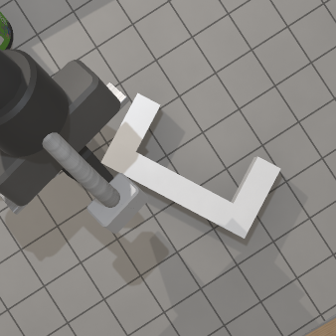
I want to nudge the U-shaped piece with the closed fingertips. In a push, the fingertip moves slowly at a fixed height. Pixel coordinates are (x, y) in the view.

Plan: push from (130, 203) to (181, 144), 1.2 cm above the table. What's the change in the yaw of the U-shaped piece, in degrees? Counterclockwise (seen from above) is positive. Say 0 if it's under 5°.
-36
